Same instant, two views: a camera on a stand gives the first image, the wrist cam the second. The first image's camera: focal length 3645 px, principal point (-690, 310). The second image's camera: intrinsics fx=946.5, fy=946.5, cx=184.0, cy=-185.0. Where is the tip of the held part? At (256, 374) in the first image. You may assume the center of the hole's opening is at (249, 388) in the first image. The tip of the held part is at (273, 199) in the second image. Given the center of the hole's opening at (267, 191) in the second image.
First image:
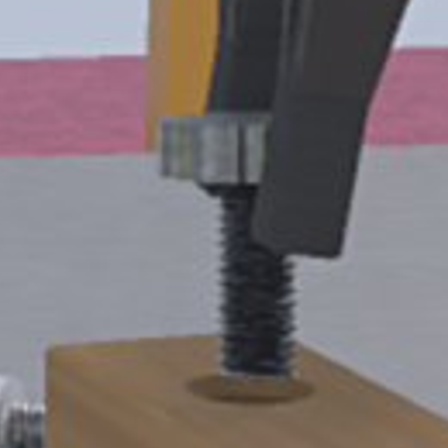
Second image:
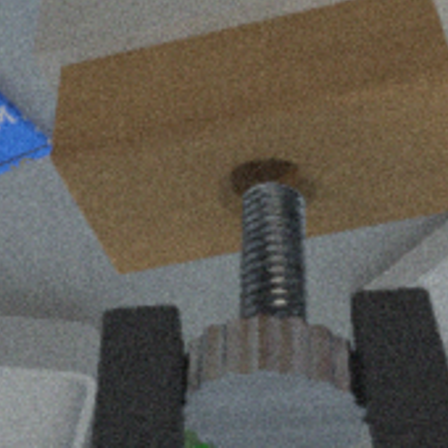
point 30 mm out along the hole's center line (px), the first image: (257, 89)
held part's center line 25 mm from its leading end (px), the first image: (257, 122)
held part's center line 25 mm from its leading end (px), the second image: (273, 415)
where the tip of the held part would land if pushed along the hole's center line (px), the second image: (272, 188)
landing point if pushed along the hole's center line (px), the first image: (256, 390)
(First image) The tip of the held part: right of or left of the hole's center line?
right
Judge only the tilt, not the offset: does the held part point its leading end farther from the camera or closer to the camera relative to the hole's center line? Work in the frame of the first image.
closer
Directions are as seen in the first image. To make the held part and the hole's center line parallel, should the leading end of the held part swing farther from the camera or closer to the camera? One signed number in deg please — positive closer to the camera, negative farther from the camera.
-5.4
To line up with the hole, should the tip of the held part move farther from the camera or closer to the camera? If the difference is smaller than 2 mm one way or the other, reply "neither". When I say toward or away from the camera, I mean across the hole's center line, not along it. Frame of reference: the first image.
neither
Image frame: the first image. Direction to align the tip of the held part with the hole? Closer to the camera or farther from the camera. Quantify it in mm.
farther, 0.6 mm
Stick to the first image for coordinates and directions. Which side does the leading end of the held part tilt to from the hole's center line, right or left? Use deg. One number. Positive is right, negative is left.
+1.3
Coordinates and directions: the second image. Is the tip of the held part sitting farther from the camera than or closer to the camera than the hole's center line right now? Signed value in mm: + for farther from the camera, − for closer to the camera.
-0.4
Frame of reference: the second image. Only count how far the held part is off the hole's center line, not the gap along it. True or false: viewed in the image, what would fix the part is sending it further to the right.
False
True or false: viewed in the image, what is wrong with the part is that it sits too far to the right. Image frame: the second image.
True
